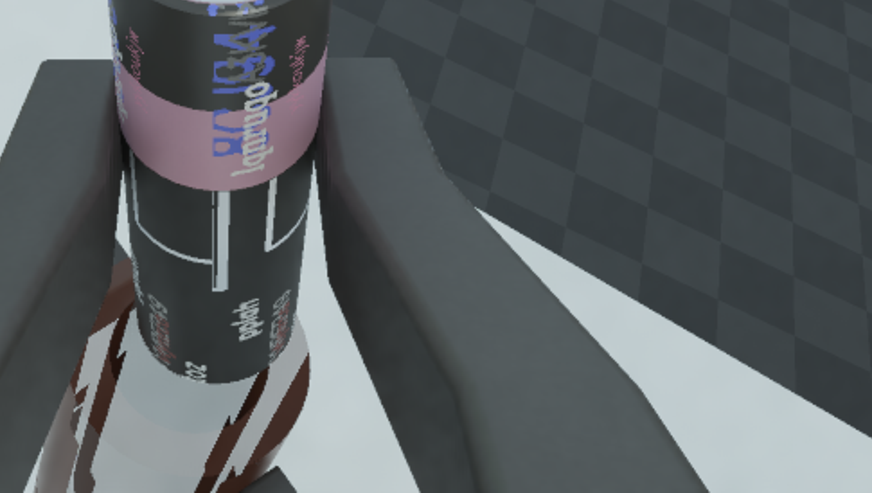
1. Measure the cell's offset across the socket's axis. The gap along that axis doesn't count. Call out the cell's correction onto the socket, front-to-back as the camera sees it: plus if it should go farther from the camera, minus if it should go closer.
+2.3 mm
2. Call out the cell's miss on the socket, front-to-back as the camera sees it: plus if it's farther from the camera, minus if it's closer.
-2.3 mm
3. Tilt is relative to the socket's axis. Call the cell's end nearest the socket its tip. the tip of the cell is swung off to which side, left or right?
right
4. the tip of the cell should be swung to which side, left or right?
left
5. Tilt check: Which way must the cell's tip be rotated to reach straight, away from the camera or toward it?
The tip must be rotated 3° toward the camera.
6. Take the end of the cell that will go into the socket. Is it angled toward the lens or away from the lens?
Away from the lens
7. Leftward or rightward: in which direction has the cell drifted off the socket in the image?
Rightward
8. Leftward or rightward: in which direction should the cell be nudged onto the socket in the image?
Leftward
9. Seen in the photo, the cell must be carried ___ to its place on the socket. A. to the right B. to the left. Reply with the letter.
B
